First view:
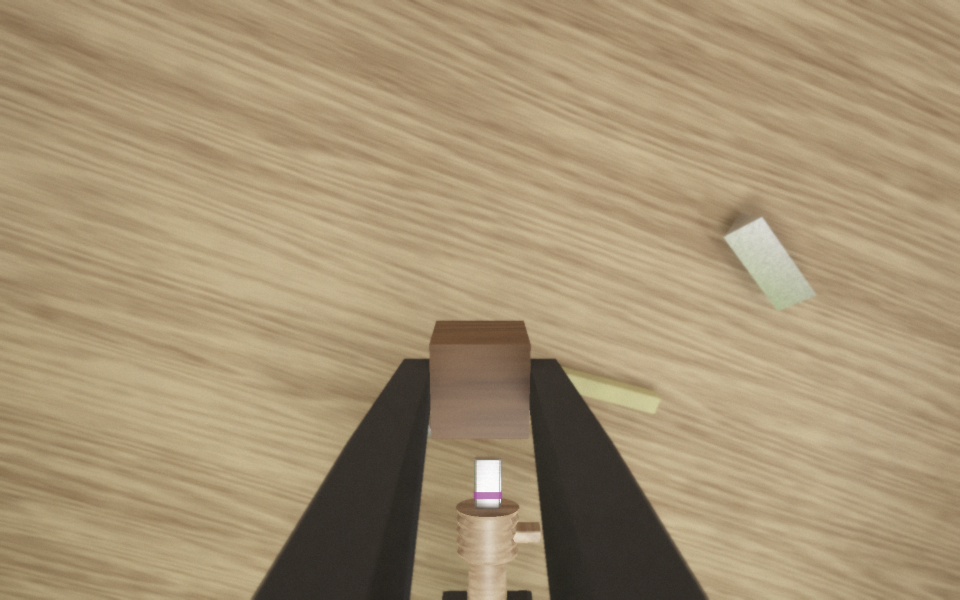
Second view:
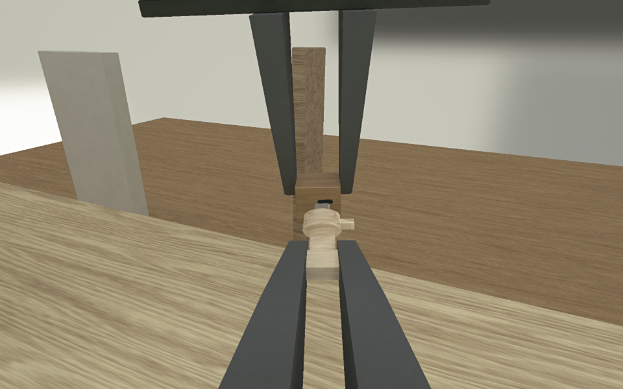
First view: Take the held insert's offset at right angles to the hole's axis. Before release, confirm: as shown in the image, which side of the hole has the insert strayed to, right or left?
Left
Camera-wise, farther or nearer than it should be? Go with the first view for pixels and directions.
Nearer
